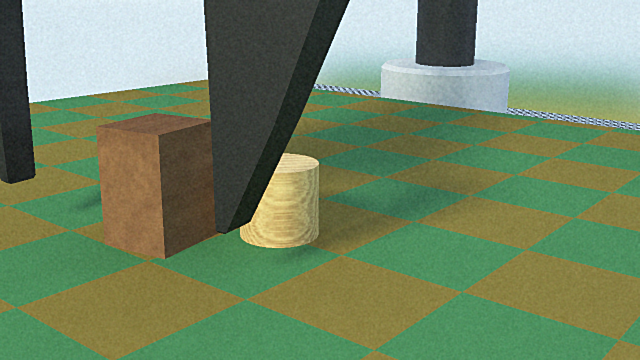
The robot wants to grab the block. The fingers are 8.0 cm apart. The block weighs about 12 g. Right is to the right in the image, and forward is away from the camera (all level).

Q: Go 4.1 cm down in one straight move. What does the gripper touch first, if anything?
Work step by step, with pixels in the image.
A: Path of the gripper's tip: (115, 202) to (124, 335)
Height above the table: 1.6 cm to -2.5 cm
After 1.6 cm, a finger hits the table at (38, 227).
Answer: The table
